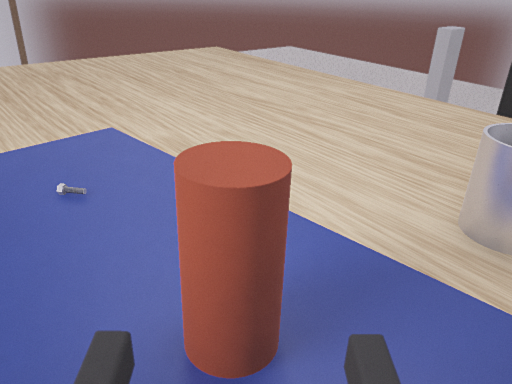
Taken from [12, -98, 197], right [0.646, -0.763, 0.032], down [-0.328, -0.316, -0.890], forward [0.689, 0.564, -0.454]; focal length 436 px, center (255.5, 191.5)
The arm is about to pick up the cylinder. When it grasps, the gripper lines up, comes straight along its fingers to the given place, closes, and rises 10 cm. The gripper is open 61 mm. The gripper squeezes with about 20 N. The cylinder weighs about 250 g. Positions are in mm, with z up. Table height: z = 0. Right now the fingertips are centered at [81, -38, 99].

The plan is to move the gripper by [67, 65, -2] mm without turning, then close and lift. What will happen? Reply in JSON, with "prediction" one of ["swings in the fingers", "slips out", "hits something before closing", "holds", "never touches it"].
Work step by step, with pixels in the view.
Open fingertips: [168, 199] and [296, 202]
Their height above the table: 97 mm
Way in: clear.
The fingers overlap it by 21 mm from their tips.
Width at the pads: 53 mm
Once gripped, the pads press on it about 15° from head-on.
Weight: about 250 g
Center of mass: [232, 260]
The pads can hold that.
Answer: {"prediction": "holds"}

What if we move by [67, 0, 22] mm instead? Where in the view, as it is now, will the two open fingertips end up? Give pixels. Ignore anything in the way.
[280, 201] and [443, 204]

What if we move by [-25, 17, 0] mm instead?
[17, 370] and [245, 372]

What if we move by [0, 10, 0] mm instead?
[113, 331] and [317, 334]

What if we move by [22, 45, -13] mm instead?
[113, 280] and [269, 283]

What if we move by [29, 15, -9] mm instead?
[179, 297] and [348, 300]

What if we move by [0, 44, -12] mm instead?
[61, 308] and [233, 311]

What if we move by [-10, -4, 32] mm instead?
[92, 283] and [355, 288]
